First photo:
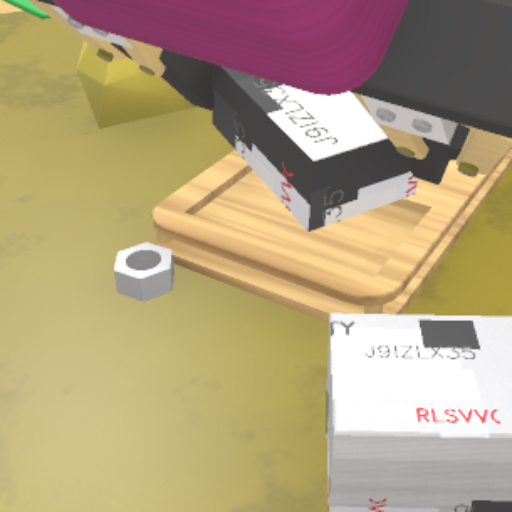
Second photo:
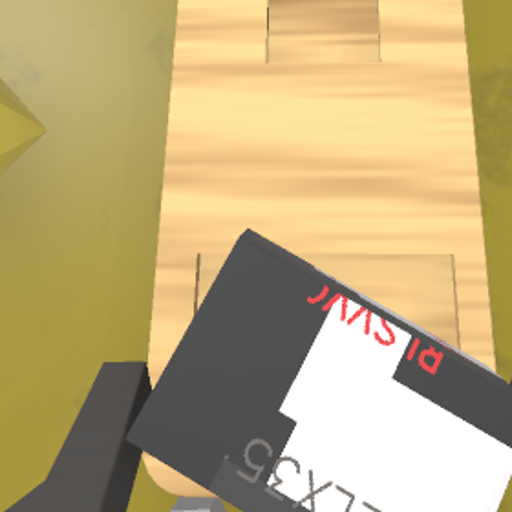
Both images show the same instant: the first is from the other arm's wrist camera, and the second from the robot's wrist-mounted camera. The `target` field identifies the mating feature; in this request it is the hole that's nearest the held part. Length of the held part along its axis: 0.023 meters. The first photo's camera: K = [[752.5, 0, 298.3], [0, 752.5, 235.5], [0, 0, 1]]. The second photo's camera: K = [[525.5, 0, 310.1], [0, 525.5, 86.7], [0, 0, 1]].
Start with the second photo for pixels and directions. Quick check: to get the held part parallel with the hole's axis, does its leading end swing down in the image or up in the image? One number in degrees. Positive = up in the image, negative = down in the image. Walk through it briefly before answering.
Leading end at [325, 375]
20 mm back along its center line: [334, 416]
If it were straight, that would be at [322, 403]
The difference has a component of 12.7 px down in the image
At about 6.75 px/mm, that's 12.7 / 6.75 = 1.9 mm
Its back end leans asin(1.9 / 20) = 5° that way, so its leading end points up in the image
Final answer: -5

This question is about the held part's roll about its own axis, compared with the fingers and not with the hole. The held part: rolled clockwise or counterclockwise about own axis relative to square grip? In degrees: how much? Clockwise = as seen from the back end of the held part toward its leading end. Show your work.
Across its leading end, its midline runs from [204, 305] to [449, 449]
Square in the fingers, that would run from [184, 378] to [463, 373]
So it's rolled about 29° clockwise
Final answer: clockwise, 29°

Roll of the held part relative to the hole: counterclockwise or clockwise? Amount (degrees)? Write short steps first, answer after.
Across its leading end, its midline runs from [204, 305] to [449, 449]
Matched to the hole, that would run from [184, 378] to [463, 373]
So it's rolled about 29° clockwise
Final answer: clockwise, 29°

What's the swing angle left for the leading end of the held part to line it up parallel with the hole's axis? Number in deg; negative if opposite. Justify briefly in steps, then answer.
Leading end at [325, 375]
20 mm back along its center line: [334, 416]
If it were straight, that would be at [322, 403]
The difference has a component of 11.9 px right
At about 5.95 px/mm, that's 11.9 / 5.95 = 2.0 mm
Its back end leans asin(2.0 / 20) = 6° that way, so its leading end points left
Final answer: -6

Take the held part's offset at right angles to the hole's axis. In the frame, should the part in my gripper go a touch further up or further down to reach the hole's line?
up

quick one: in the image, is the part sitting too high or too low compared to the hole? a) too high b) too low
b
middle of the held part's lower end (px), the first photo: [308, 158]
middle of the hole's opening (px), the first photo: [309, 209]
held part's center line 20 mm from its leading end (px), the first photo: [313, 99]
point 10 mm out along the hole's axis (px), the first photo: [310, 181]
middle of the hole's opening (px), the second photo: [324, 347]
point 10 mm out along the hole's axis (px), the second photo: [323, 355]
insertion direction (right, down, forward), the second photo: [0.05, 0.29, 0.95]
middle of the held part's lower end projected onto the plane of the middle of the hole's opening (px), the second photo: [327, 357]
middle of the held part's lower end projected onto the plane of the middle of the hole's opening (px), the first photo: [307, 213]

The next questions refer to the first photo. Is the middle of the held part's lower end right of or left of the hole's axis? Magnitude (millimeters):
left, 0.5 mm

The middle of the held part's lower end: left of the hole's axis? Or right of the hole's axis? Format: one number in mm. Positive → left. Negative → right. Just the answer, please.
0.5
